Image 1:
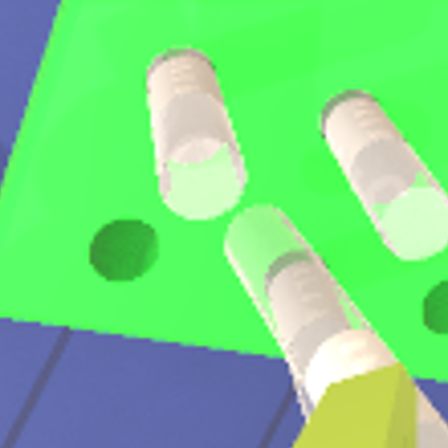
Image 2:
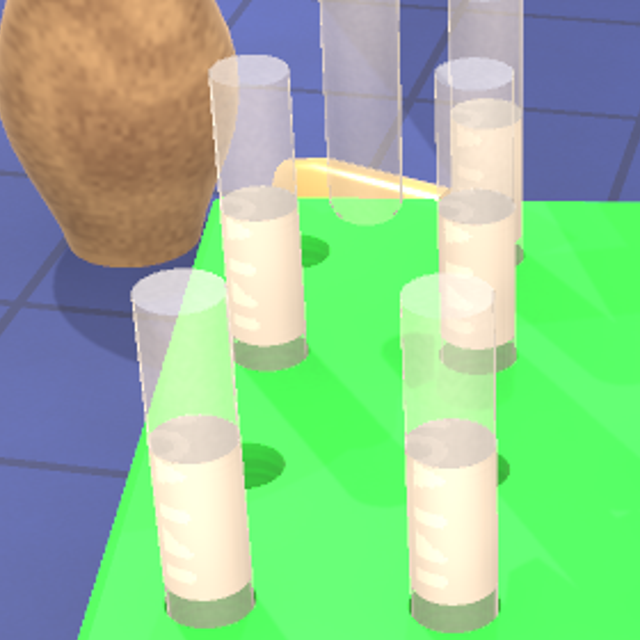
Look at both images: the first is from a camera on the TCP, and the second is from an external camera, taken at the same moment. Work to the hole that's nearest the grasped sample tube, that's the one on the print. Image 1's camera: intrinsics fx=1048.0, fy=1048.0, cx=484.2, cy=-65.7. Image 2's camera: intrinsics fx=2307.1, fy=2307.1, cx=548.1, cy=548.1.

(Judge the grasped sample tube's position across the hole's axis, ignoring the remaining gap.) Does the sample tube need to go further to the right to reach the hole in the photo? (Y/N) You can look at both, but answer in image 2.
N
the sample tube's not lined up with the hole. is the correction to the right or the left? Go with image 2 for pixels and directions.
to the left
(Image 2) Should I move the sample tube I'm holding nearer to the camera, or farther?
I should move it farther.
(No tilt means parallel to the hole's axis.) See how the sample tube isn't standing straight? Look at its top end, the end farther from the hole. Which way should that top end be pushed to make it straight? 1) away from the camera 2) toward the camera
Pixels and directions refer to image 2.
1
